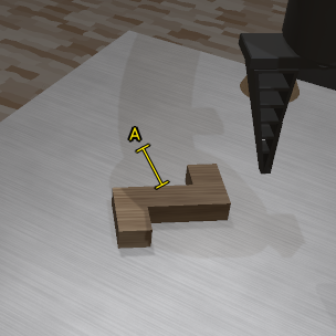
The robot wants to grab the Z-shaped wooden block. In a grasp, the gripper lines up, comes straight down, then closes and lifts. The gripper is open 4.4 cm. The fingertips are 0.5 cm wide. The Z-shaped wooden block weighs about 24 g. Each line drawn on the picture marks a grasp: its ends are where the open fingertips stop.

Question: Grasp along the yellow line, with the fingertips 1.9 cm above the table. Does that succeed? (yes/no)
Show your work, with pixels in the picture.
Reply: Open fingertips: (142, 148) and (162, 184)
Way in: clear.
Between the pads: nothing. They close 0.4 cm short of it.
Answer: no
